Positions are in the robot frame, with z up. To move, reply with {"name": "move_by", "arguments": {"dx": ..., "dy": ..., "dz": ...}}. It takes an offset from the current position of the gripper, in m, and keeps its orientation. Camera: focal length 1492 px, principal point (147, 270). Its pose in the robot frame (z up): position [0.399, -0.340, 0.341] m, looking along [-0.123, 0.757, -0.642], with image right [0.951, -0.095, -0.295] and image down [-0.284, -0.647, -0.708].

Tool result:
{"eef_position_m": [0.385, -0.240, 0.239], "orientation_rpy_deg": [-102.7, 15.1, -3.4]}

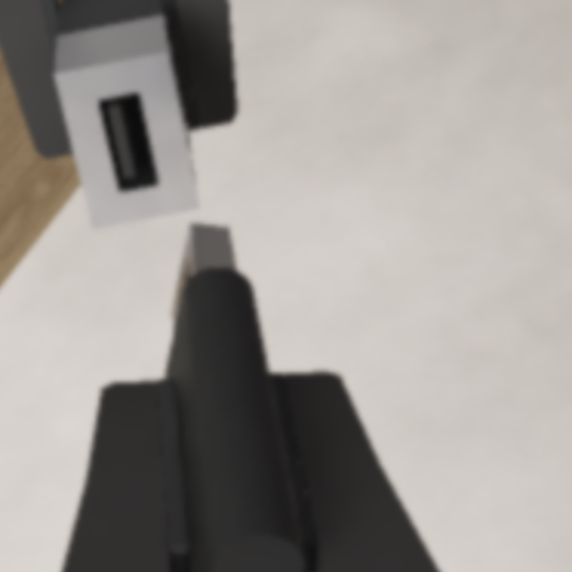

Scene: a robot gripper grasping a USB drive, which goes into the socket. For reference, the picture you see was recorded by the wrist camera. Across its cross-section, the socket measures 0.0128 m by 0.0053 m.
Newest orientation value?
[-102.7, 15.1, -3.4]
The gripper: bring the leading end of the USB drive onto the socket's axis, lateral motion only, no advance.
{"name": "move_by", "arguments": {"dx": -0.005, "dy": 0.001, "dz": 0.007}}
